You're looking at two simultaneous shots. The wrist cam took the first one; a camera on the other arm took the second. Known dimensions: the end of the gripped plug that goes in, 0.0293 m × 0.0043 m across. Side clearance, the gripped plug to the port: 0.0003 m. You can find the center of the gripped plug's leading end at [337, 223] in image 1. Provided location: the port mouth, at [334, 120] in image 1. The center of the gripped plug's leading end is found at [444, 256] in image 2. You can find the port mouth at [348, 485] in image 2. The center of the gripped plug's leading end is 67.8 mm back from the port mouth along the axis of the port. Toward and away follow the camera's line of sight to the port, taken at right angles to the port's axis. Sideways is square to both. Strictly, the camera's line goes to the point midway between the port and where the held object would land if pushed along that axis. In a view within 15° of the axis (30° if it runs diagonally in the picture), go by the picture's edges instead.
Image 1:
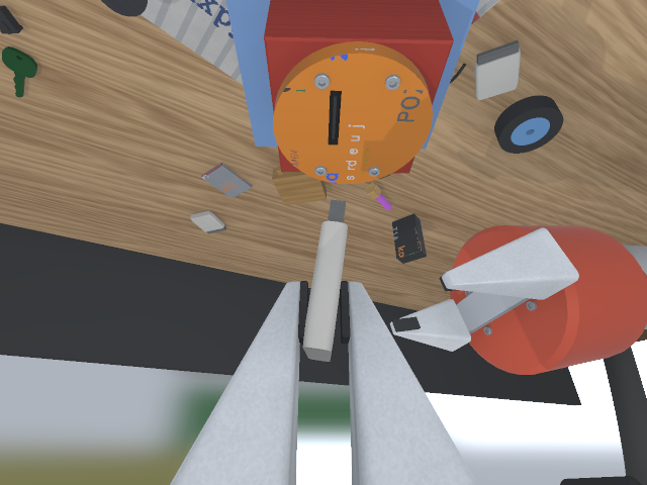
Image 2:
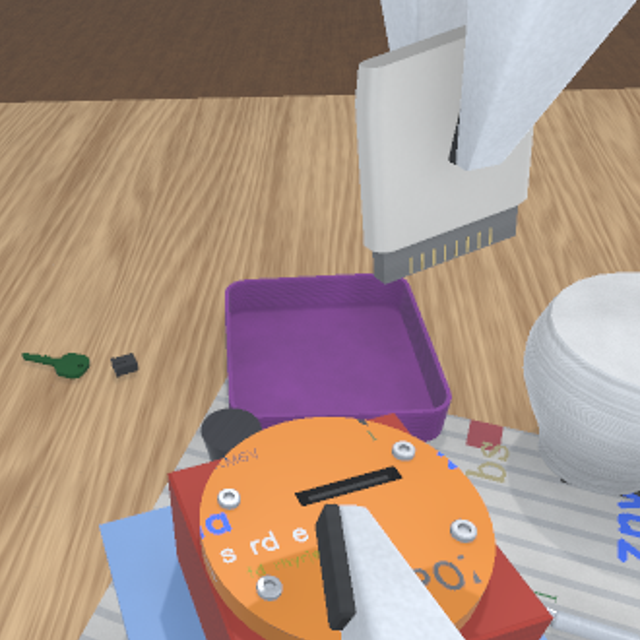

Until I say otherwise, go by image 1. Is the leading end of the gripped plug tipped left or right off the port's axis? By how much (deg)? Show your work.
Leading end at [337, 223]
30 mm back along its center line: [323, 315]
If it were straight, that would be at [339, 312]
The difference has a component of 15.7 px left
At about 3.54 px/mm, that's 15.7 / 3.54 = 4.4 mm
Its back end leans asin(4.4 / 30) = 8° that way, so its leading end points right
So: right, 8°
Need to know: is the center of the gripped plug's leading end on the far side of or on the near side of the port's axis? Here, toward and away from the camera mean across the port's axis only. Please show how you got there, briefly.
Image 1: leading end at [337, 223], port at [334, 120]
Image 2: leading end at [444, 256], port at [348, 485]
Let g be the gap along the axis, d the offset away from image 1's camera, and s the offset to the right in image 1
s ≈ 0.2 mm
In image 1 it looks 31.6 mm out along the axis: 0.62 g + 0.78 d = 31.6
In image 2 it looks 50.1 mm out along the axis: 0.65 g - 0.46 d - 0.6 s = 50.1
Solving: g = 67.8 mm, d = -13.4 mm
So: near side
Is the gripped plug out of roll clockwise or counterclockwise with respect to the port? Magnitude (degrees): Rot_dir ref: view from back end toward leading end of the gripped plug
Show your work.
Across its leading end, its midline runs from [330, 223] to [343, 224]
Matched to the port, that would run from [330, 222] to [343, 224]
So it's rolled about 1° counterclockwise
So: counterclockwise, 1°
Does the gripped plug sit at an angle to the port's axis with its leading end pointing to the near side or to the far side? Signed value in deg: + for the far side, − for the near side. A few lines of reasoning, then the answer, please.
Leading end at [337, 223]
30 mm back along its center line: [323, 315]
If it were straight, that would be at [339, 312]
The difference has a component of 4.4 px to the far side
At about 1.21 px/mm, that's 4.4 / 1.21 = 3.6 mm
Its back end leans asin(3.6 / 30) = 7° that way, so its leading end points to the near side
So: -7
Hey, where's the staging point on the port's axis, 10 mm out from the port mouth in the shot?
[334, 134]
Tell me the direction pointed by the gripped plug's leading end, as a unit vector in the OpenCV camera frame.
[0.14, -0.90, 0.41]
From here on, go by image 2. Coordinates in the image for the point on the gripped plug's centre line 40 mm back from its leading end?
[447, 43]
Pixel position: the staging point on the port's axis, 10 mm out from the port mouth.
[353, 461]
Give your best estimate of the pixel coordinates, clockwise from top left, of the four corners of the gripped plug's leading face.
[373, 277], [501, 229], [515, 236], [384, 285]
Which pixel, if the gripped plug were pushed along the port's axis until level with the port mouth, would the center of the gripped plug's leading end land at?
[391, 471]
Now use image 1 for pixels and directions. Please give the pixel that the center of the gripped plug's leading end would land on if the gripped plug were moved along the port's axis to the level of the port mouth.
[334, 94]
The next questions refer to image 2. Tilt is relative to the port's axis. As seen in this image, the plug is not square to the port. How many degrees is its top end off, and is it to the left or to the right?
11 degrees, to the left
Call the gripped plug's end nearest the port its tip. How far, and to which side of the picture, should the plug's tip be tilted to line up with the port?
11° to the left
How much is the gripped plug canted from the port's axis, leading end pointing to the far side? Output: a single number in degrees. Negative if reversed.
-2
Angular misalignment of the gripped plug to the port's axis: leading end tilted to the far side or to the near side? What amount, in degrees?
near side, 2°
